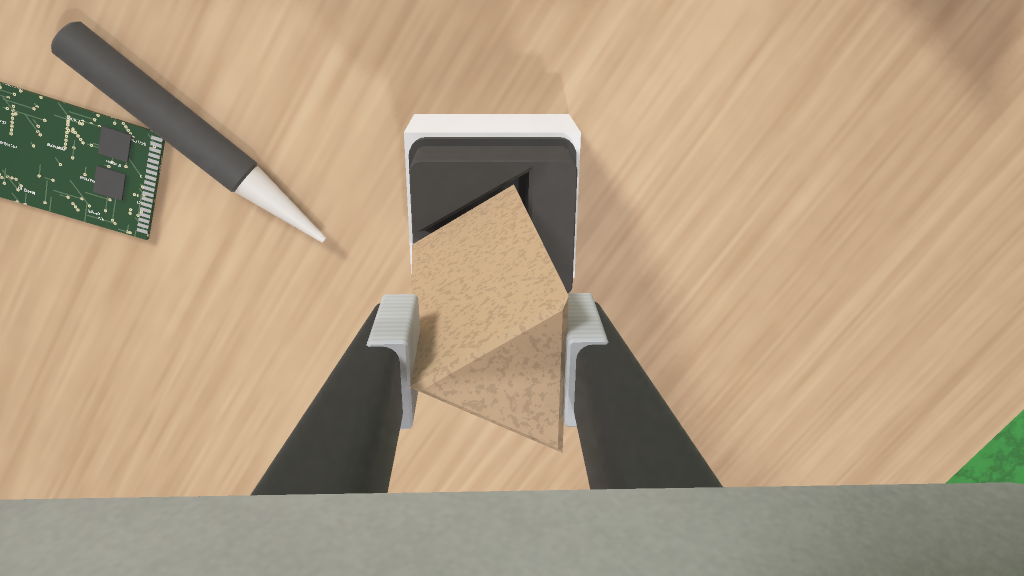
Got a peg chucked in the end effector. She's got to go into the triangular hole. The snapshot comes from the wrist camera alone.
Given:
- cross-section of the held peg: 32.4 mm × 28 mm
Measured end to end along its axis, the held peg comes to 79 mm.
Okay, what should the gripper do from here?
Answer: Swing the peg's rear end 5° to the left, pivoting on its tip. Move the peg 0.0040 m to the right and 0.0025 m nearer to the camera. Then slide it straight in.
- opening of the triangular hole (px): [493, 231]
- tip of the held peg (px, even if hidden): [479, 240]
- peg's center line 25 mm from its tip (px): [487, 273]
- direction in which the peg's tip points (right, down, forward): [-0.12, -0.38, 0.92]
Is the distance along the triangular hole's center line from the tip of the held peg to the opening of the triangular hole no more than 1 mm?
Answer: yes
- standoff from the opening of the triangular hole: 0.0009 m
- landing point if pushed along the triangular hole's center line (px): [479, 239]
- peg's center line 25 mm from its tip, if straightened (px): [478, 273]
